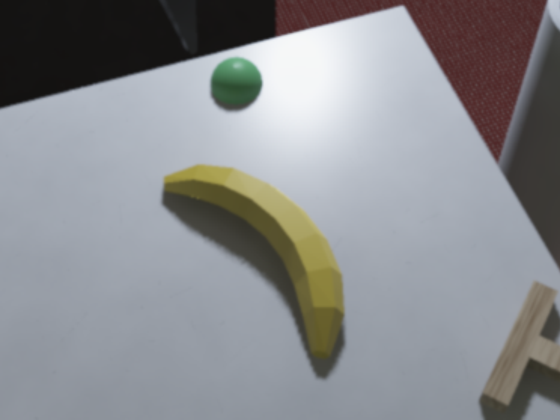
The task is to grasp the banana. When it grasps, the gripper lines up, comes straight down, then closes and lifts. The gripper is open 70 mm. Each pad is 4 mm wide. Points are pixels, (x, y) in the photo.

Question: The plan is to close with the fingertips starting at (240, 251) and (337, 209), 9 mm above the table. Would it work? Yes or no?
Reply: Yes
